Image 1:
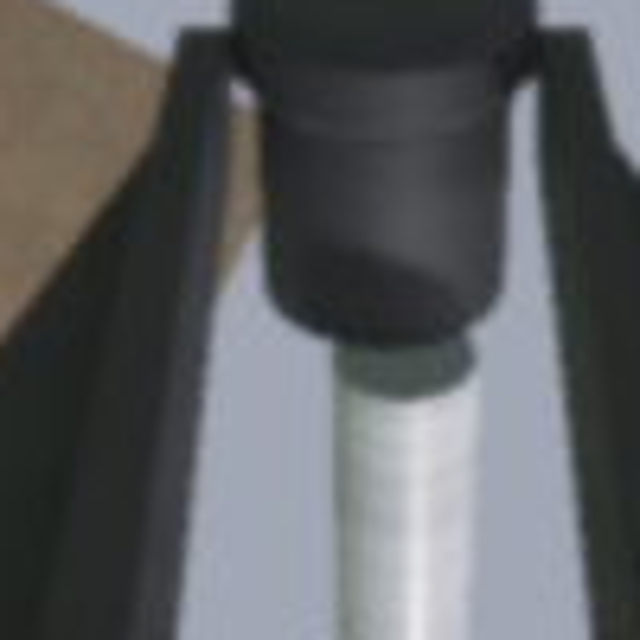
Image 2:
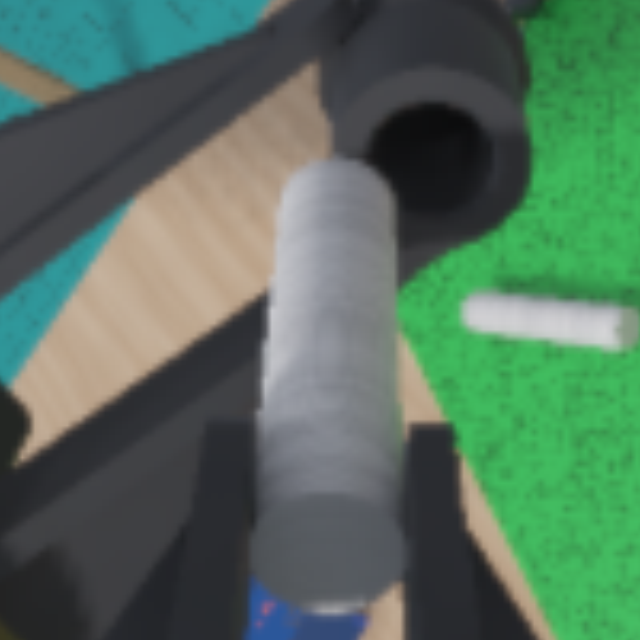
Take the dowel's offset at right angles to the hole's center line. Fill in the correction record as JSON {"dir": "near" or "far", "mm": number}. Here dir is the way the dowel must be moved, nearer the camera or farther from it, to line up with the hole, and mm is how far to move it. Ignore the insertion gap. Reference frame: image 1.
{"dir": "far", "mm": 9.1}
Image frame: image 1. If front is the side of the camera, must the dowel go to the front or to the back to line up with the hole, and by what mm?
To the back, 9.1 mm.
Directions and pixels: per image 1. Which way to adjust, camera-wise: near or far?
Far.
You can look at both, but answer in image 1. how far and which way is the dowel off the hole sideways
1.4 mm right
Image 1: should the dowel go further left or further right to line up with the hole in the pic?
further left
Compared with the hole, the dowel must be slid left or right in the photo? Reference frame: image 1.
Left
